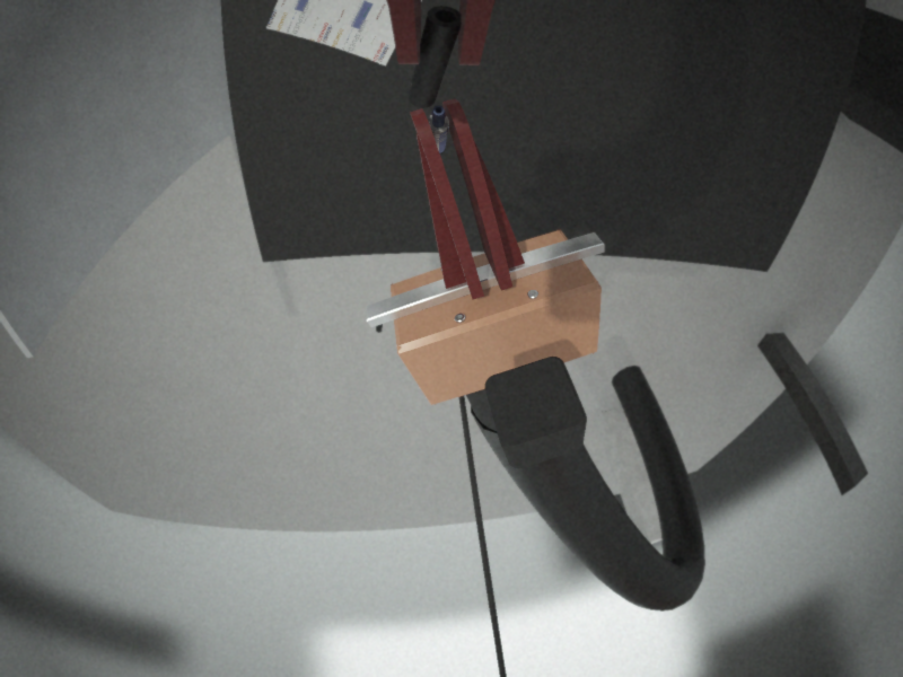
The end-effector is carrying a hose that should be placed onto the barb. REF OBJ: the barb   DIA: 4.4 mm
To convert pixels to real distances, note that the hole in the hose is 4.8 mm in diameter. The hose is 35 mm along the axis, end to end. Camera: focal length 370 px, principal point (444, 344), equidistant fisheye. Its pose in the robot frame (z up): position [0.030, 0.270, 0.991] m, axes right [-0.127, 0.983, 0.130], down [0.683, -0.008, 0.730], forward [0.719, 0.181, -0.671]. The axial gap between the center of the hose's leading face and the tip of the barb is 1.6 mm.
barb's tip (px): (438, 110)
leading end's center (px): (421, 98)
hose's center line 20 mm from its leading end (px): (433, 56)
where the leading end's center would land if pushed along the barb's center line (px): (422, 99)
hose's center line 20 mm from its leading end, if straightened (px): (418, 78)
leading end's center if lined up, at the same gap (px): (438, 109)

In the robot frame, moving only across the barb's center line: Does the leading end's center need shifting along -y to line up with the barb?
no

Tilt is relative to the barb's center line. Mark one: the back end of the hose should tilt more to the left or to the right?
left

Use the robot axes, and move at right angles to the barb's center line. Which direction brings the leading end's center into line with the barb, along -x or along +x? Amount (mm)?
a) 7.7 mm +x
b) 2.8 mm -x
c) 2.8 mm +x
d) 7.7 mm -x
c

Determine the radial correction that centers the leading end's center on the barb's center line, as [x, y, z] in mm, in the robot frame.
[2.8, 5.2, 2.1]

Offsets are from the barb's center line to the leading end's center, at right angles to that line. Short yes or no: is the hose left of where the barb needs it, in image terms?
Yes

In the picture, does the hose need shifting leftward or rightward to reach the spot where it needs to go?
It needs shifting rightward.

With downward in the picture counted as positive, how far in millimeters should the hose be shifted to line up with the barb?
+3.7 mm

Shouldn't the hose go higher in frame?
No

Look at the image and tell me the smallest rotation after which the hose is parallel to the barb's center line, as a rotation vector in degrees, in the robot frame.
[7, 21, 7]

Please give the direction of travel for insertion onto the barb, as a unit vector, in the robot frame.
[0.41, 0.15, -0.90]

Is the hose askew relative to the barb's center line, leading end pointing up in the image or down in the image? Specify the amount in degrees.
20° down
